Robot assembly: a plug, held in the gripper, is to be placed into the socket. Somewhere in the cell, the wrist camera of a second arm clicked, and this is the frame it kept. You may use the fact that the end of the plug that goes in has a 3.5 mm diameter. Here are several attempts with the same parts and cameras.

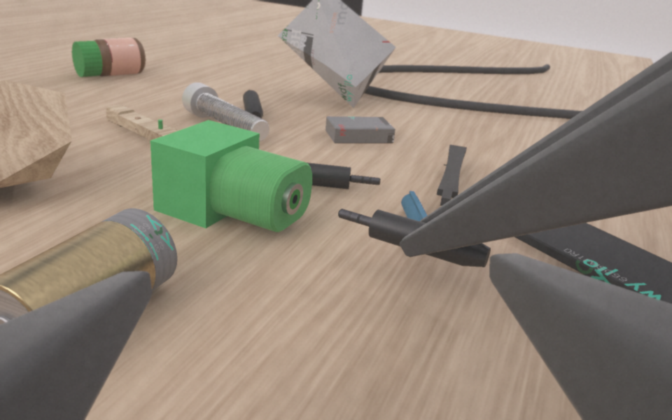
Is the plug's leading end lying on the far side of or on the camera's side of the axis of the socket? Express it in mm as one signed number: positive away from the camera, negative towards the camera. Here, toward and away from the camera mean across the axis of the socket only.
0.0

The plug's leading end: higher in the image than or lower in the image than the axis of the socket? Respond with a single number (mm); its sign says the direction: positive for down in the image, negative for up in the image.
0.0
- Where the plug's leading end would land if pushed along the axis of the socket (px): [294, 199]
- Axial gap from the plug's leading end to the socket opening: 18.8 mm

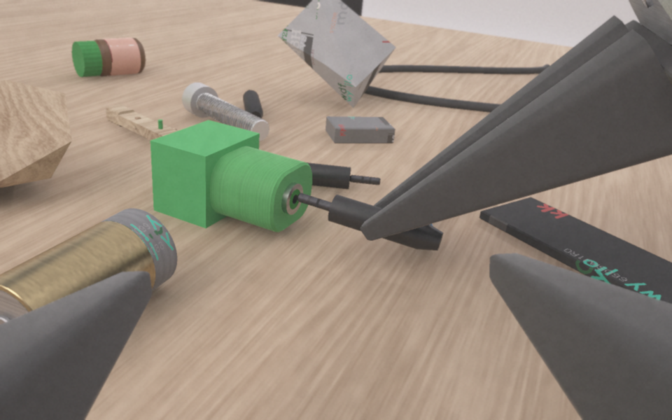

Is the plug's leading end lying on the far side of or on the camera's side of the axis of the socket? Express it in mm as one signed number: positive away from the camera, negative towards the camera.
-0.7

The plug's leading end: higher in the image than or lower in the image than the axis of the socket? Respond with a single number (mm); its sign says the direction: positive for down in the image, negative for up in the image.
-1.3
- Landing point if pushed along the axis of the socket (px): [295, 195]
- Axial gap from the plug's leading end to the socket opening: 1.5 mm

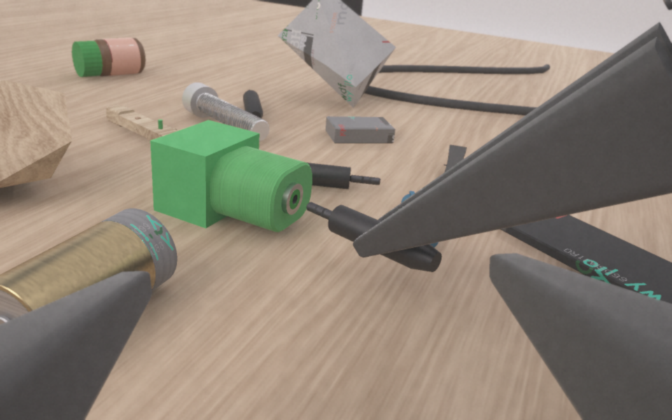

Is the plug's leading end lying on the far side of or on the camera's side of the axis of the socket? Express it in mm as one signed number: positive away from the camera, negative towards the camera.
-3.5

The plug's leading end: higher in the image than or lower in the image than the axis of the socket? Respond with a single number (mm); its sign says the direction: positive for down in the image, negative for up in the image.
+0.8
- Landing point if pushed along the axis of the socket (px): [290, 200]
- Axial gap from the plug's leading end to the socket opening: 7.9 mm

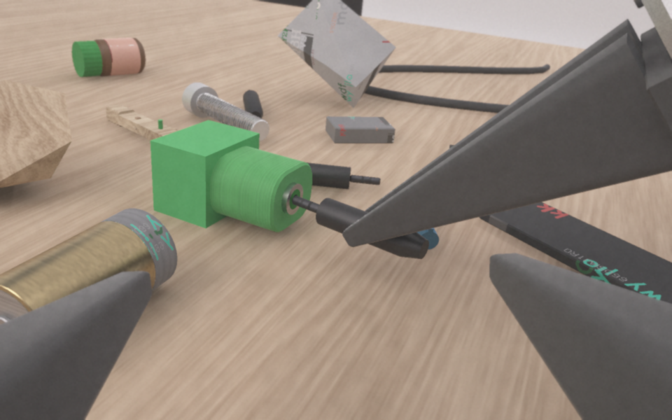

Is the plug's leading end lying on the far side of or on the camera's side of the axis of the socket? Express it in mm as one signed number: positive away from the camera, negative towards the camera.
-1.2

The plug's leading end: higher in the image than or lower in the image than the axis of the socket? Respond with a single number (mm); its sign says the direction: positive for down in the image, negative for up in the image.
+0.2
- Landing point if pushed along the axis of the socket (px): [293, 199]
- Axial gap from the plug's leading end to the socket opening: 0.3 mm

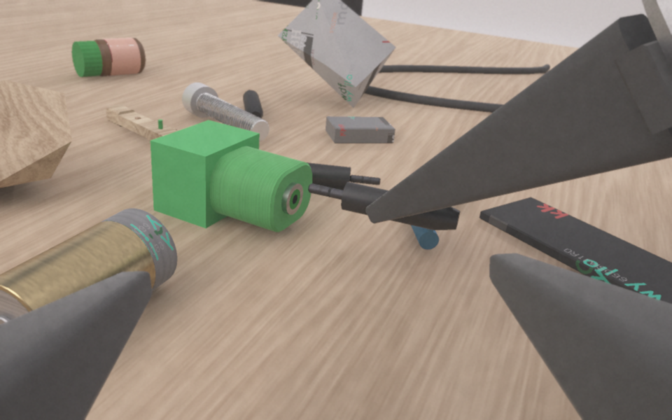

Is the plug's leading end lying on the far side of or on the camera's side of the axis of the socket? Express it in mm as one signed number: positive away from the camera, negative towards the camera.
-3.1

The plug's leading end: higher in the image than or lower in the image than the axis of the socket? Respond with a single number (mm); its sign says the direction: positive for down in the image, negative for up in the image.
-5.6
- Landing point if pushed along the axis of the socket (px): [295, 183]
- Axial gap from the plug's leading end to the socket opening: 5.8 mm

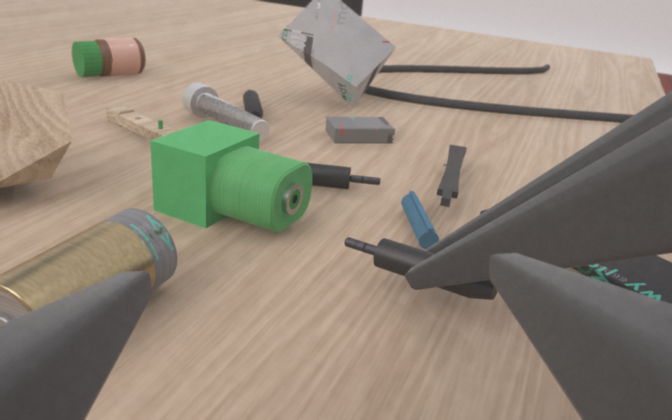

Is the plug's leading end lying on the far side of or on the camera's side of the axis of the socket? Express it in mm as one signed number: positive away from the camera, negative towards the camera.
-2.6

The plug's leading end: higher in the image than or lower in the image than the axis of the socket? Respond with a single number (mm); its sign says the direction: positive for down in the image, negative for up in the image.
+9.0
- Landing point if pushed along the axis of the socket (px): [284, 221]
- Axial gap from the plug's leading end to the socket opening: 25.5 mm

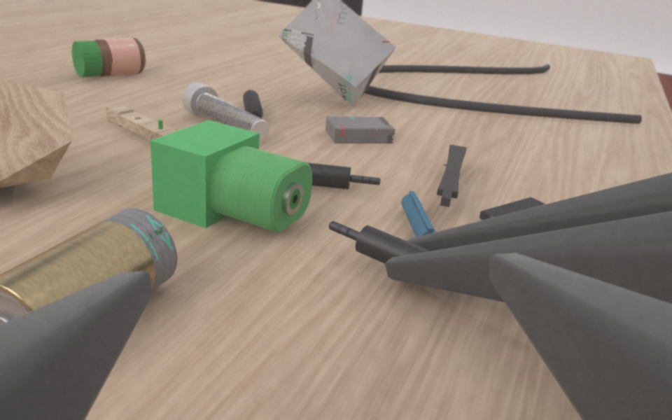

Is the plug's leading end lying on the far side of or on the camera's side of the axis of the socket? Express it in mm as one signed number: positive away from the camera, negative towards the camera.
+2.0

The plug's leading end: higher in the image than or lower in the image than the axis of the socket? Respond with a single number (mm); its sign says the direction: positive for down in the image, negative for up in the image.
+5.1
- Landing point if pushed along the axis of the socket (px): [293, 213]
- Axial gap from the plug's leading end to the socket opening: 16.0 mm

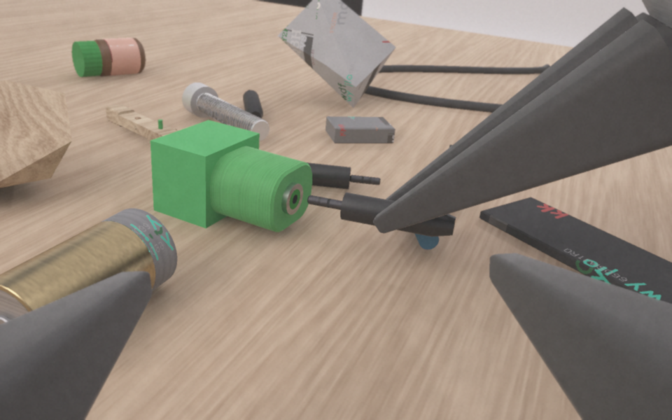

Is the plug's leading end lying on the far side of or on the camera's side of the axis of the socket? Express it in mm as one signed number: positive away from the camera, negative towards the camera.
+2.5

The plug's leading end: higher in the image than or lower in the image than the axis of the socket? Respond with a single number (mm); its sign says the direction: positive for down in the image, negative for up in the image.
-1.5
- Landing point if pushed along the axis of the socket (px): [298, 196]
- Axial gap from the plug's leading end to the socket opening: 4.1 mm
